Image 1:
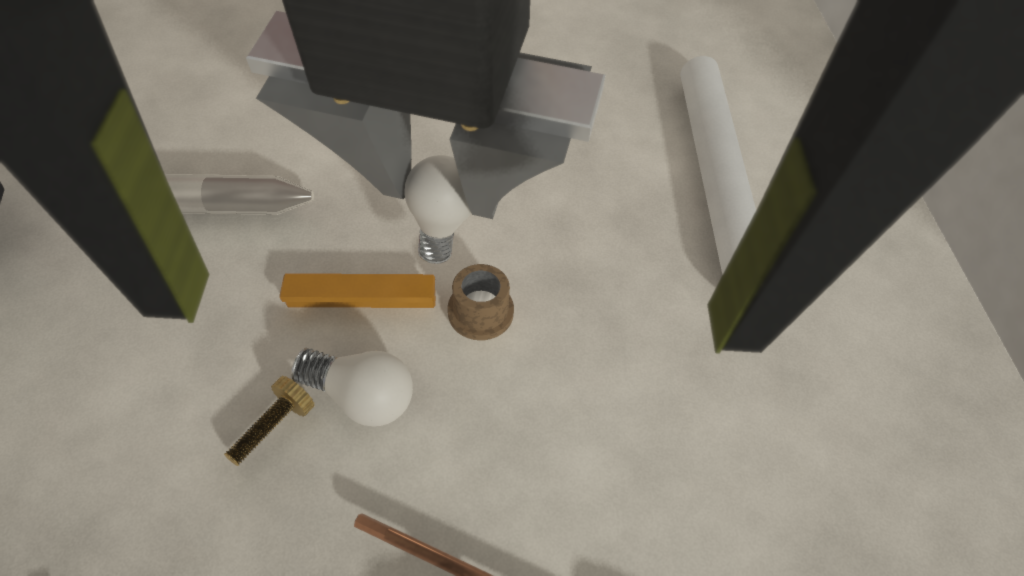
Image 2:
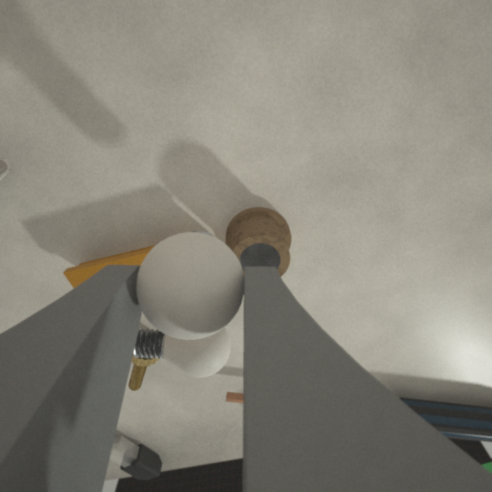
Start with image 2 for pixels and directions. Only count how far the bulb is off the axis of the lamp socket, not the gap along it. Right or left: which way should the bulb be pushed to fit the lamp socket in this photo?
It should be pushed to the right.
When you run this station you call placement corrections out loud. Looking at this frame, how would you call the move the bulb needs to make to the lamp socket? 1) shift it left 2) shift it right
2
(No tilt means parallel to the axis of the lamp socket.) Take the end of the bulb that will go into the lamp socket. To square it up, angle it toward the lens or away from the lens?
Toward the lens
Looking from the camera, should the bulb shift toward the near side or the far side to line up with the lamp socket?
Far side
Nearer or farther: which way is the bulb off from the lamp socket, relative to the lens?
Nearer
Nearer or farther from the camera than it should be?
nearer
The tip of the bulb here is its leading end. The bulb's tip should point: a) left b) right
b
